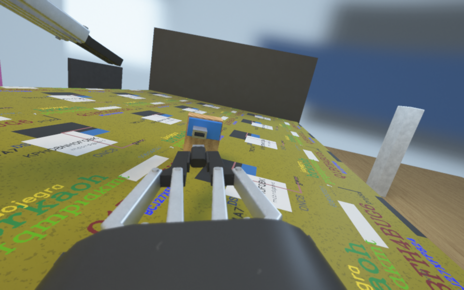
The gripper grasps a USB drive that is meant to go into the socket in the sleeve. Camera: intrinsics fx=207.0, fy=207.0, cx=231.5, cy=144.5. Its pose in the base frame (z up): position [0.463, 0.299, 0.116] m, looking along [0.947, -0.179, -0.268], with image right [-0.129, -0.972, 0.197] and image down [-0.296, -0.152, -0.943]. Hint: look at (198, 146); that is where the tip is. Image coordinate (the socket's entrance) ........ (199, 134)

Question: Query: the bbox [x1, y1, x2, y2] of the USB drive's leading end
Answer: [192, 144, 204, 148]
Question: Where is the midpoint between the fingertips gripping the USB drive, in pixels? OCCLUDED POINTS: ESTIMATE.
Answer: (198, 155)
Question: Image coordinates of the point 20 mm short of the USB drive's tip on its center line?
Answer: (198, 153)
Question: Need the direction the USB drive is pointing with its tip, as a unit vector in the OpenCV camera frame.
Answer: [-0.15, -0.30, 0.94]
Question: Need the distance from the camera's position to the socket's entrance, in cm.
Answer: 25.9 cm
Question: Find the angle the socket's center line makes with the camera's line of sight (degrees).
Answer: 14.6
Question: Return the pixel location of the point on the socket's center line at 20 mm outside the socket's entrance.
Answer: (199, 138)
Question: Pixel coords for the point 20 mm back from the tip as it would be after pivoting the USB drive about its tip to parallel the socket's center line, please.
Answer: (198, 153)
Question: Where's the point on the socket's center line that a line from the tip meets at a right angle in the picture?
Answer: (199, 144)
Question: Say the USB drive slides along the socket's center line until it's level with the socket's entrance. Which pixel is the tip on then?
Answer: (198, 136)
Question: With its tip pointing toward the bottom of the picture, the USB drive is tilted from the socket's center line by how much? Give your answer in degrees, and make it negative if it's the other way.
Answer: 0.1
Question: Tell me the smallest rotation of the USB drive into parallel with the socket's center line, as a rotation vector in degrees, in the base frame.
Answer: [0, 0, 0]
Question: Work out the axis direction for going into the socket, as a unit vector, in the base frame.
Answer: [1.00, 0.02, 0.00]
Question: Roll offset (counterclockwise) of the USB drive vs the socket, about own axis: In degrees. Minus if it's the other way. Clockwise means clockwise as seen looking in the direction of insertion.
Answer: 8.3
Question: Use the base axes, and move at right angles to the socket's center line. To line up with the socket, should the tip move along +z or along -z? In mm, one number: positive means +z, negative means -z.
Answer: 3
